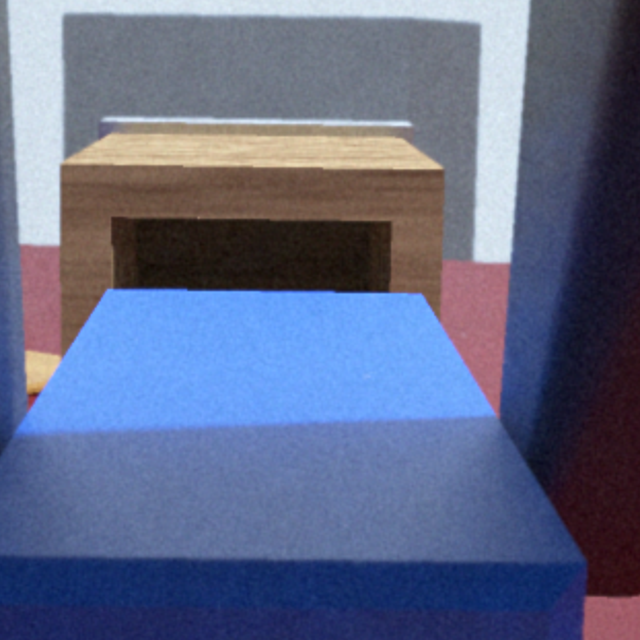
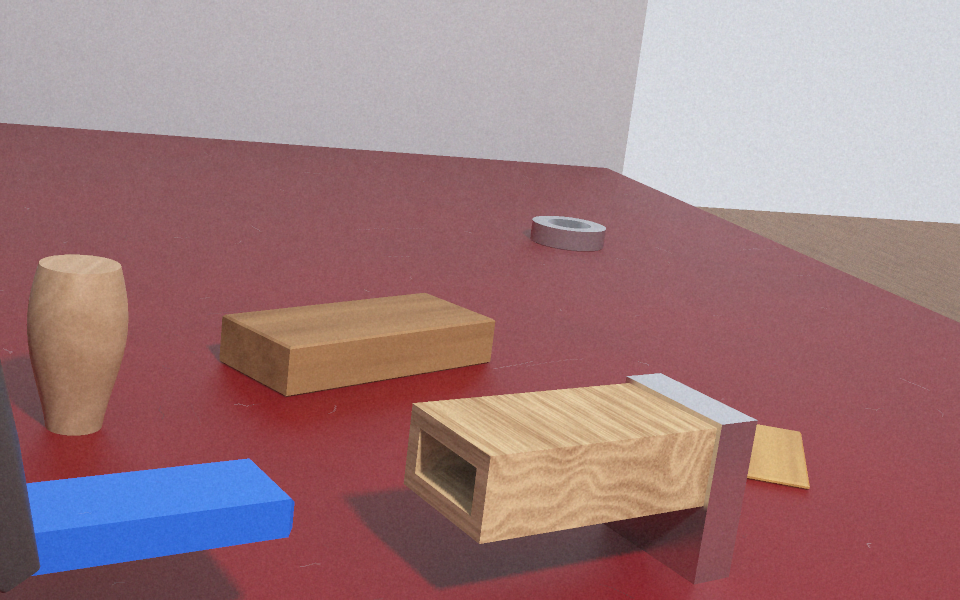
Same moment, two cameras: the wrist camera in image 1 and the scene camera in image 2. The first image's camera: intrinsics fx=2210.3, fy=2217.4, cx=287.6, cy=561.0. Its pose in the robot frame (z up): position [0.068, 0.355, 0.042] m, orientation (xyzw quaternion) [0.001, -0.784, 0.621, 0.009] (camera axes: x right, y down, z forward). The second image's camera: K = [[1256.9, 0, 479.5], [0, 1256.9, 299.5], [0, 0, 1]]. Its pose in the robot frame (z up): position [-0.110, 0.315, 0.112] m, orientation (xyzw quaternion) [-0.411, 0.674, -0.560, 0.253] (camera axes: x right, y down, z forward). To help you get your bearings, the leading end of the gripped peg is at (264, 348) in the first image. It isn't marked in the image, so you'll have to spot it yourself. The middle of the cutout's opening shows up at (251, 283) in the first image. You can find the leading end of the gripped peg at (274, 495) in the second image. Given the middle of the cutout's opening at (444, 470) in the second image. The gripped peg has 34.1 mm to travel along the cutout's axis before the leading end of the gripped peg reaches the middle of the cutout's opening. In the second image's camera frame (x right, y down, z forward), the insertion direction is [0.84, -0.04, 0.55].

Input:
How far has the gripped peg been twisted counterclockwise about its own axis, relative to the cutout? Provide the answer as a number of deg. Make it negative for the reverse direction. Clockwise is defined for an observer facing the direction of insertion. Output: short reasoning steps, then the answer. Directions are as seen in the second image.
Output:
Across its tip, its midline runs from (273, 508) to (275, 483)
Matched to the cutout, that would run from (273, 508) to (275, 483)
So it's rolled about 0°
Answer: 0
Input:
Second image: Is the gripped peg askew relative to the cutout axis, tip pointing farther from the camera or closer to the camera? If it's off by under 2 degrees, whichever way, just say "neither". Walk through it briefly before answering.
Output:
If it were straight, the gripped peg would be seen about 67° from end-on
It's seen about 67° from end-on
Its back end leans 67 - 67 = 0°
Answer: neither
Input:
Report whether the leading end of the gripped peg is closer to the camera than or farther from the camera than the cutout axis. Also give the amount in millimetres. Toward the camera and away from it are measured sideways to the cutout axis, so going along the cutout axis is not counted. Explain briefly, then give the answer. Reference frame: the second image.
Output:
Tip at (274, 495), cutout at (444, 470)
Gap along the axis ≈ 34.1 mm
Pushed straight in, it lands at (447, 473)
Its miss has a component of 2.5 px closer to the camera
Scale that way ≈ 2.82 px/mm
Offset = 2.5 / 2.82 = 0.9 mm
Answer: closer, 0.9 mm
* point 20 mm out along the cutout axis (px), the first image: (248, 317)
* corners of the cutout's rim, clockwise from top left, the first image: (111, 217), (392, 221), (388, 349), (111, 345)
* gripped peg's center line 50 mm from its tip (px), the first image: (262, 542)
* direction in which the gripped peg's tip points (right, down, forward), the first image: [-0.01, -0.23, 0.97]
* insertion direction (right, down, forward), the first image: [-0.01, -0.23, 0.97]
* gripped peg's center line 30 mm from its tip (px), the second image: (94, 519)
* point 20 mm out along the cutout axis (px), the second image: (346, 483)
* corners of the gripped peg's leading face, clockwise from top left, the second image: (257, 466), (294, 501), (292, 527), (255, 490)
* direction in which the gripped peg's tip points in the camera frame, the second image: [0.84, -0.04, 0.55]
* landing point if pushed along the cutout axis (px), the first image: (264, 284)
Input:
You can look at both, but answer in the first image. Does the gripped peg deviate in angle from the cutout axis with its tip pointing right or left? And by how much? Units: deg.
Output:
0 degrees
